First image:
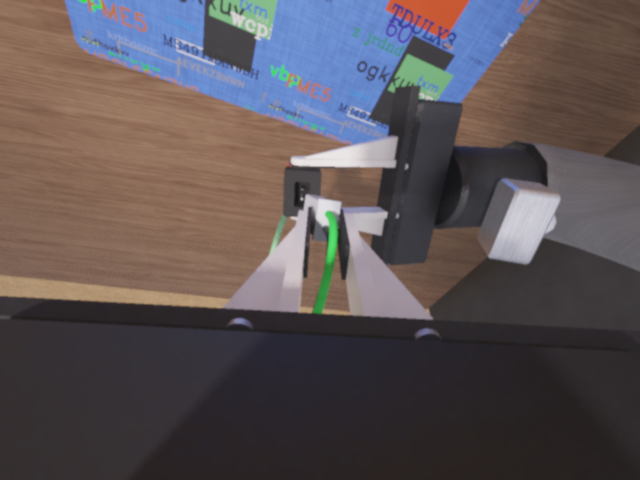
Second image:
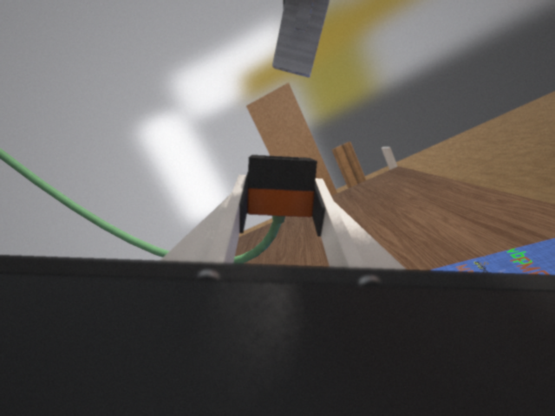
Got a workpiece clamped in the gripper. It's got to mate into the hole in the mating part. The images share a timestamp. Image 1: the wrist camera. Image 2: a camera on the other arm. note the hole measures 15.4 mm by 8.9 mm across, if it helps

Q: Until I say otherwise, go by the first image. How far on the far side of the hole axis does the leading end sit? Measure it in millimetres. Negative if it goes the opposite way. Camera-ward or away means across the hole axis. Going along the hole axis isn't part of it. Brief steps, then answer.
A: The first image: leading end at x=312, y=210, hole at x=301, y=194
The second image: leading end at x=291, y=72, hole at x=282, y=157
Let g be the gap along the axis, d the offset away from the first image's camera, and s the offset to the right in the first image
s ≈ 5.1 mm
In the first image it looks 7.5 mm out along the axis: 0.26 g + 0.96 d - 0.05 s = 7.5
In the second image it looks 33.0 mm out along the axis: 1.0 g - 0.01 d - 0.06 s = 33.0
Solving: g = 33.3 mm, d = -0.9 mm
Answer: -0.9
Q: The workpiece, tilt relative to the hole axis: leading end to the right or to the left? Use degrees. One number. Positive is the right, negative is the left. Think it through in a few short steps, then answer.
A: Leading end at x=312, y=210
20 mm back along its center line: x=321, y=217
If it were straight, that would be at x=313, y=225
The difference has a component of 8.4 px to the right
At about 2.35 px/mm, that's 8.4 / 2.35 = 3.6 mm
Its tail end leans asin(3.6 / 20) = 10° that way, so its leading end points to the left
Answer: -10
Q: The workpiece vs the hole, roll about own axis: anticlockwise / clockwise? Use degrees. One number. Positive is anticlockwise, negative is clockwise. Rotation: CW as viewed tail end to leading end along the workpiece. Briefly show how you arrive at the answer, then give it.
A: Across its leading end, its midline runs from x=309, y=225 to x=314, y=195
Matched to the hole, that would run from x=311, y=225 to x=312, y=195
So it's rolled about 6° clockwise
Answer: -6
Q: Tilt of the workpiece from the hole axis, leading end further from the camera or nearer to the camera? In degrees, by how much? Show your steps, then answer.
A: Leading end at x=312, y=210
20 mm back along its center line: x=321, y=217
If it were straight, that would be at x=313, y=225
The difference has a component of 7.0 px nearer to the camera
At about 2.21 px/mm, that's 7.0 / 2.21 = 3.2 mm
Its tail end leans asin(3.2 / 20) = 9° that way, so its leading end points further from the camera
Answer: Further, 9°
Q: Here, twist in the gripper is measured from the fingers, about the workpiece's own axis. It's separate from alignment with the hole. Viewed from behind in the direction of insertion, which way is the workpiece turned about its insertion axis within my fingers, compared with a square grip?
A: Clockwise
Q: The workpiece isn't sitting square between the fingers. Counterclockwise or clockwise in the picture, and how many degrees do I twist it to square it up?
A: Counterclockwise, 5°
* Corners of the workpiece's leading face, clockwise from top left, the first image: x=305, y=194, x=322, y=196, x=318, y=226, x=301, y=224
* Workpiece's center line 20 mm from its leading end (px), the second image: x=305, y=11
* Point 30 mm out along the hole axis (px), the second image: x=286, y=84
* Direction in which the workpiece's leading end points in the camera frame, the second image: [-0.23, 0.89, 0.39]
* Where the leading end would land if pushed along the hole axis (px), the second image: x=286, y=158
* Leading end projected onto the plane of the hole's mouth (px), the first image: x=310, y=192
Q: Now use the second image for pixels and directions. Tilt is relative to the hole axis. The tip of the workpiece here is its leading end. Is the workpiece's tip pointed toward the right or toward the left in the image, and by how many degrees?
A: Toward the left, 11°
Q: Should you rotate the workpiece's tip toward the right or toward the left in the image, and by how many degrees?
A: Toward the right, 11°
